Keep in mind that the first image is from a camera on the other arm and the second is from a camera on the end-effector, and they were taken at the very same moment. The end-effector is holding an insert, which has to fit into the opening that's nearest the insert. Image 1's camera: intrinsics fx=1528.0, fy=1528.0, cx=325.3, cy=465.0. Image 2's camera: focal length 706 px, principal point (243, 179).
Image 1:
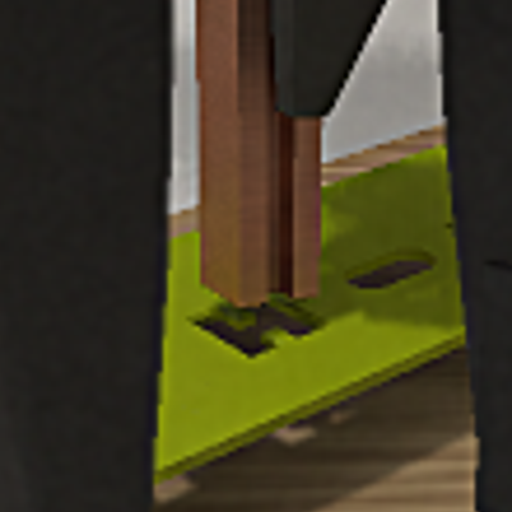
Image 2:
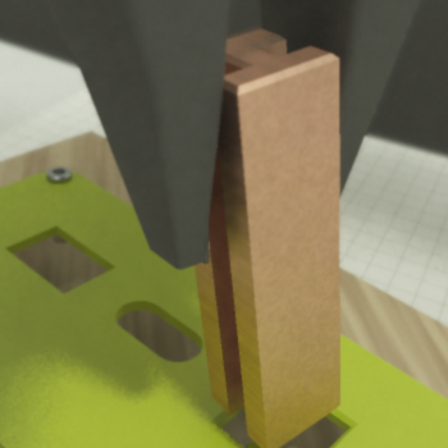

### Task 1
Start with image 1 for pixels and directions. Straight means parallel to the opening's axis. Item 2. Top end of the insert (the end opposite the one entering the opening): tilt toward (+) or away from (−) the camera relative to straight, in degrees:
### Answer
-10°
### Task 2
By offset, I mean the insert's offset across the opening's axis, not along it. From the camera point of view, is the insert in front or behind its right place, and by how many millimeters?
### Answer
Behind, 2.2 mm
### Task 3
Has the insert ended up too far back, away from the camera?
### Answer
Yes
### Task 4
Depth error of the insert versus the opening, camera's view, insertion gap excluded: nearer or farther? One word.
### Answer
farther
